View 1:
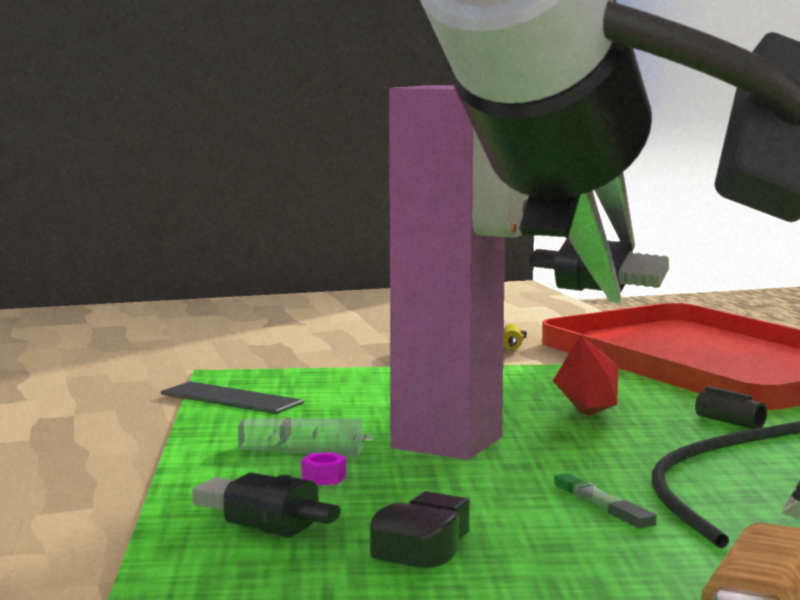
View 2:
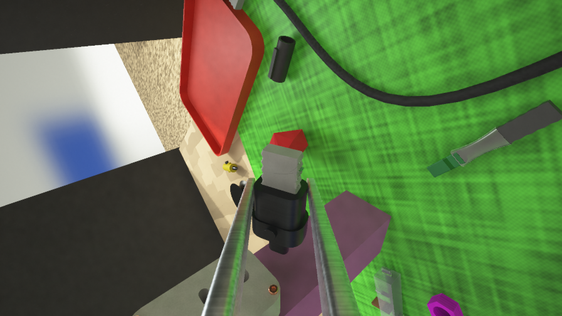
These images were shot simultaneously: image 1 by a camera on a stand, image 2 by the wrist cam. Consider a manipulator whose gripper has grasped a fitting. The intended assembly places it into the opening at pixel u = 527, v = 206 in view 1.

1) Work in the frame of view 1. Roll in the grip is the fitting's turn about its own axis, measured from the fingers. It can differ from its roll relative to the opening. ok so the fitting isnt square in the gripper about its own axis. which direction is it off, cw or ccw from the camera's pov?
cw
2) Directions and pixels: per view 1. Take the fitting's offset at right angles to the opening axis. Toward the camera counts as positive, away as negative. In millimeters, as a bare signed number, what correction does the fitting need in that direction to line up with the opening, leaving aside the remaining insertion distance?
-2
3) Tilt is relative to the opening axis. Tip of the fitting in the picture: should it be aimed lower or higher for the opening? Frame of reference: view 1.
lower
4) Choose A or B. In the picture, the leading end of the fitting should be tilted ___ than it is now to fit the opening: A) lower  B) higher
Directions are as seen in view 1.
A
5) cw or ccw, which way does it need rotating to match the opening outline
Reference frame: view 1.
cw
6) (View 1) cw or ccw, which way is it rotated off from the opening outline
ccw
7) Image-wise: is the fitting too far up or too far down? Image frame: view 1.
Too far down
